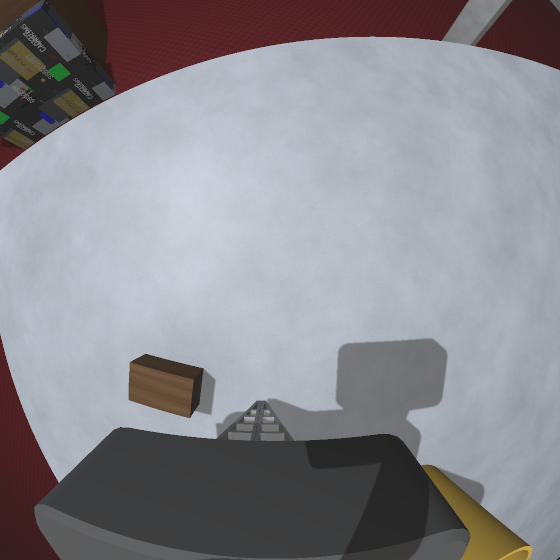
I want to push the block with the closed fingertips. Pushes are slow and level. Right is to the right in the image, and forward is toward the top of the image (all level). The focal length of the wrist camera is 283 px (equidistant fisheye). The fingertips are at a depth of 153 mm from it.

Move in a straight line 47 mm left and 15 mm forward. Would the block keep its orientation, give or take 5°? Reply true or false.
false

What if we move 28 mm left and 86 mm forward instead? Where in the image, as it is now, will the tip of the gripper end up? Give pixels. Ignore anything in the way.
(211, 259)

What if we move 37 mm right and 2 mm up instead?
(325, 409)
